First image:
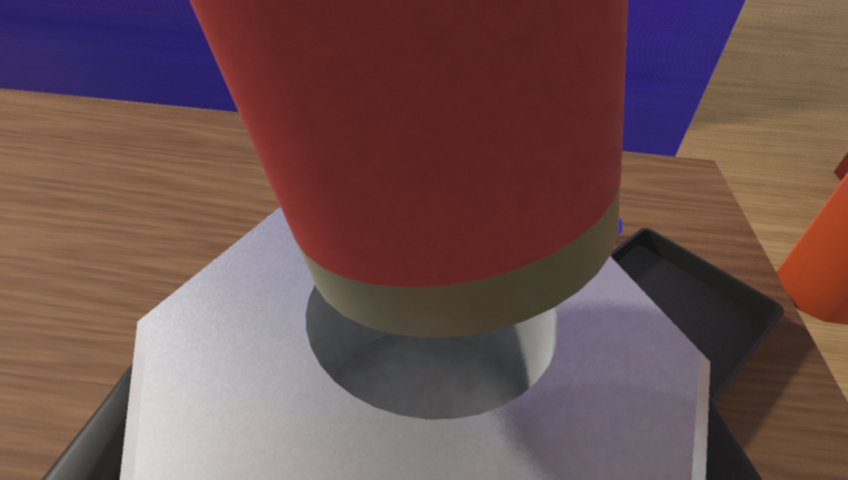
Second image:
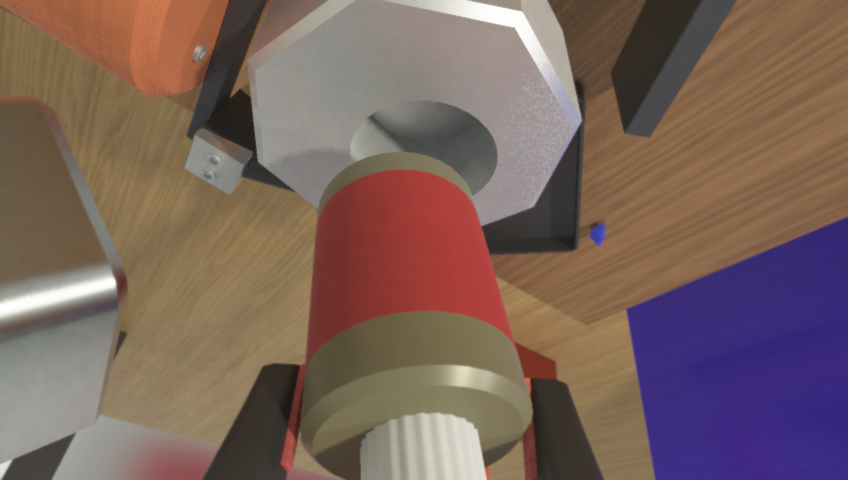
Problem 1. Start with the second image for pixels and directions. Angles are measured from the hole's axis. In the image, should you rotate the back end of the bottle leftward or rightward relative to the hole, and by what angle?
Leftward, 8°
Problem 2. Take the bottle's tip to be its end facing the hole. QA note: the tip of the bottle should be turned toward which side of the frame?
Right
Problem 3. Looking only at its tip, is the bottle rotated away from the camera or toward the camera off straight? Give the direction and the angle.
Away from the camera, 11°
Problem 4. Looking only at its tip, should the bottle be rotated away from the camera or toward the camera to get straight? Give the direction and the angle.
Toward the camera, 11°
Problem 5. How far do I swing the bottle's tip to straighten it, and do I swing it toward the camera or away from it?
11°, toward the camera
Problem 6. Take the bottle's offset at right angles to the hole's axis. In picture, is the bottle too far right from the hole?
No
